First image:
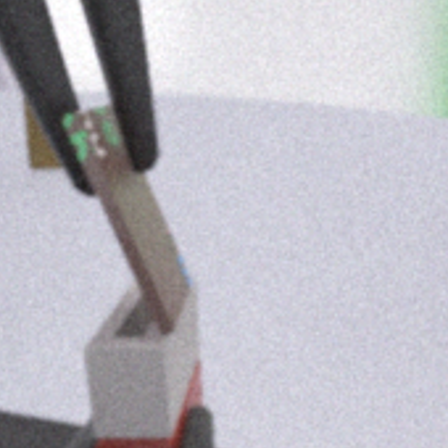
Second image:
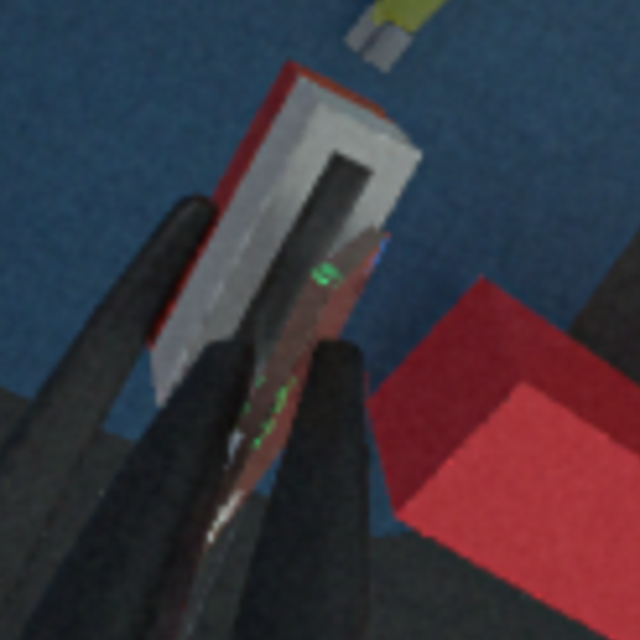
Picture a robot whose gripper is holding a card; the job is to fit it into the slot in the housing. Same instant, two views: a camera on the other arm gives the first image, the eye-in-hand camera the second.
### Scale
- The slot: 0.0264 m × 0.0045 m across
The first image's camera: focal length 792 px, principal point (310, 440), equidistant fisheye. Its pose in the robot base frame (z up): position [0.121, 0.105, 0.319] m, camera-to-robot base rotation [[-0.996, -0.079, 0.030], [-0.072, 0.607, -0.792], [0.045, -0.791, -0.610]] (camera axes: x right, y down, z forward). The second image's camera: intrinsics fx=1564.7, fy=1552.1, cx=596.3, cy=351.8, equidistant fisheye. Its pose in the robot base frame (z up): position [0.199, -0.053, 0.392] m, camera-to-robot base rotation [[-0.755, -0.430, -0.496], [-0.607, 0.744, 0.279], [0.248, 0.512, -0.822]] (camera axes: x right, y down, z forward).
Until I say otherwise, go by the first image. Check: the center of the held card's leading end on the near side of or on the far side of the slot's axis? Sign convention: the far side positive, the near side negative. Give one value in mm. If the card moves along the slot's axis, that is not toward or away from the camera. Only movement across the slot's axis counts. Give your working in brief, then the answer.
The first image: leading end at (178, 307), slot at (146, 308)
The second image: leading end at (324, 339), slot at (287, 281)
Let g be the gap along the axis, d the offset away from the first image's camera, and s the offset to the right in the first image
s ≈ 5.0 mm
In the first image it looks -0.3 mm out along the axis: 0.96 g + 0.29 d - 0.01 s = -0.3
In the second image it looks 6.5 mm out along the axis: 0.33 g - 0.74 d + 0.59 s = 6.5
Solving: g = 1.0 mm, d = -4.3 mm
So: -4.3
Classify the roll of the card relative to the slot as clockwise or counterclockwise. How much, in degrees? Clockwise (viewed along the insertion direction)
2° counterclockwise
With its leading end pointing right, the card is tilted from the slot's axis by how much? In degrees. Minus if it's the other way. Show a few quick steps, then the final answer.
Leading end at (178, 307)
30 mm back along its center line: (96, 121)
If it were straight, that would be at (169, 104)
The difference has a component of 73.9 px left
At about 7.16 px/mm, that's 73.9 / 7.16 = 10.3 mm
Its back end leans asin(10.3 / 30) = 20° that way, so its leading end points right
So: 20
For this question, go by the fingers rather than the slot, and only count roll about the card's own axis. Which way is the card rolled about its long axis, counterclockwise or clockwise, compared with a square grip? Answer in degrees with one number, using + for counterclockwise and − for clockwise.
-28
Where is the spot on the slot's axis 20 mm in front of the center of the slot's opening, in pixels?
(137, 179)
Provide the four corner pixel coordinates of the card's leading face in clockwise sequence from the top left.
(181, 287), (193, 282), (175, 331), (161, 336)
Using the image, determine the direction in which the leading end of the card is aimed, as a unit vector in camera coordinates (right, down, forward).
[0.35, 0.83, 0.44]
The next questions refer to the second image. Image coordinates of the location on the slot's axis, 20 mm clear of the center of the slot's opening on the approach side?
(318, 354)
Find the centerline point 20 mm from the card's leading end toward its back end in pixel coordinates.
(284, 384)
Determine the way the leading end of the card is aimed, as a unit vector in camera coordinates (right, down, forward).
[0.00, -0.20, 0.98]
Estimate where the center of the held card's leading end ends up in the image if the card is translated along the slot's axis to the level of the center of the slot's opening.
(323, 335)
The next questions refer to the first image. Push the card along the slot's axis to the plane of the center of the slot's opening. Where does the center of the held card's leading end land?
(179, 314)
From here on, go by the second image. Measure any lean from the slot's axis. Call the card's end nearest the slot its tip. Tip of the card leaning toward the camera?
No
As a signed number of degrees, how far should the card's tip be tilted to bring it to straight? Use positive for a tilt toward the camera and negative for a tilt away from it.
+16°
